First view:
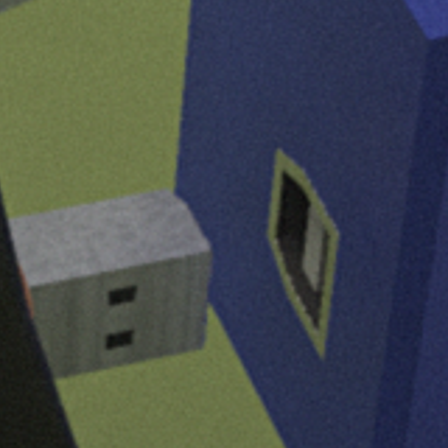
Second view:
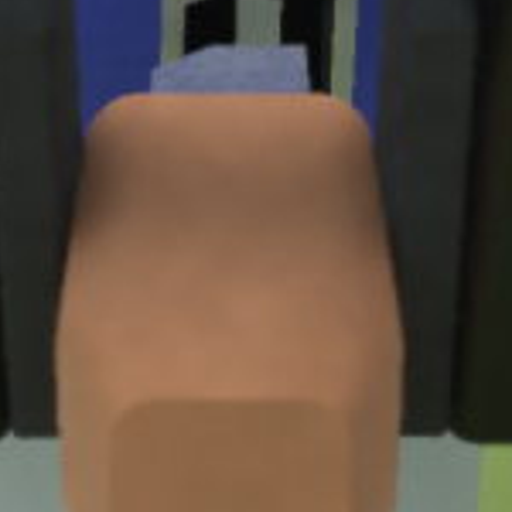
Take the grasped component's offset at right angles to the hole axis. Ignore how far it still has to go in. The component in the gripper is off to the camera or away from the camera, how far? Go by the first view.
Away from the camera, 1.6 mm.
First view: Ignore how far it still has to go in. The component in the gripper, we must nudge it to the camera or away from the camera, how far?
To the camera, 1.6 mm.
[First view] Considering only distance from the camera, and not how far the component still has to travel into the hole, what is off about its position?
It is too far from the camera
